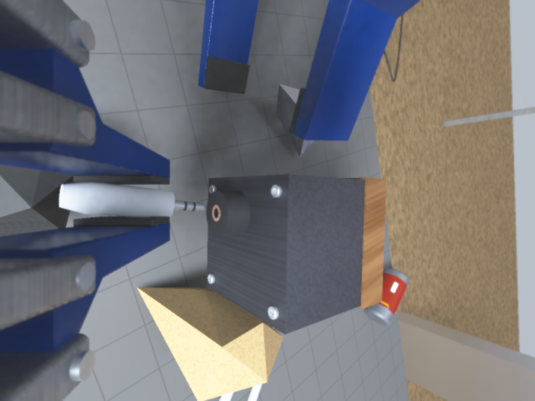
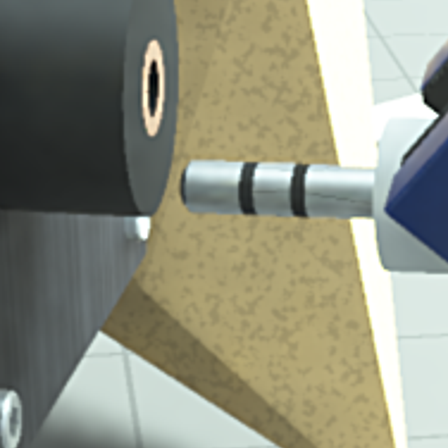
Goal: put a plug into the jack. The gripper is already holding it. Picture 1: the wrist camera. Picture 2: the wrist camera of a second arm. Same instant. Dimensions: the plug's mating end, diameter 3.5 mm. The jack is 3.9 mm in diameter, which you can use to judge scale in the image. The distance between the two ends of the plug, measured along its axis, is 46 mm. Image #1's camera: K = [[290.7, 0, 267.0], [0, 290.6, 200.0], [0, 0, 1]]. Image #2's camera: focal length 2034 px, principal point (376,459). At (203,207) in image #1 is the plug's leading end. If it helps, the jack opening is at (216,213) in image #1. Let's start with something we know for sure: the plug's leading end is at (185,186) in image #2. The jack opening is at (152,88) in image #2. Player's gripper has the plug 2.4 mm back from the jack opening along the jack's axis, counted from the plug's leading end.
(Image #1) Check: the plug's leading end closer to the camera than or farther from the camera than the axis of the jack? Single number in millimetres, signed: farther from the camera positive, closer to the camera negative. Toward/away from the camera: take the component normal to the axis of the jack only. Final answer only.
6
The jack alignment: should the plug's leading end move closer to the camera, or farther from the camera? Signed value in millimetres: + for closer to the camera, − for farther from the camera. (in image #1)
6
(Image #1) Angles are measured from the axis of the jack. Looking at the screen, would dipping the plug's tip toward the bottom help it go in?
No
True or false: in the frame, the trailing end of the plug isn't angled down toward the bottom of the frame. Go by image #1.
True
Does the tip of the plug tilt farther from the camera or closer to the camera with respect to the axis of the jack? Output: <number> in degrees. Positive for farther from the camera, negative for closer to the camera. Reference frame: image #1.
3
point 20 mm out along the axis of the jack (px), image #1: (163,214)
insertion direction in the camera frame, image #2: [-0.99, -0.06, 0.10]
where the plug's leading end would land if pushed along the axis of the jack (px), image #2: (150,184)
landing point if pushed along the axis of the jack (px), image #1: (209,207)
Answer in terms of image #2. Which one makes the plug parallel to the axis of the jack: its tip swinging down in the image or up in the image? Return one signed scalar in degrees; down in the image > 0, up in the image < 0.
-1
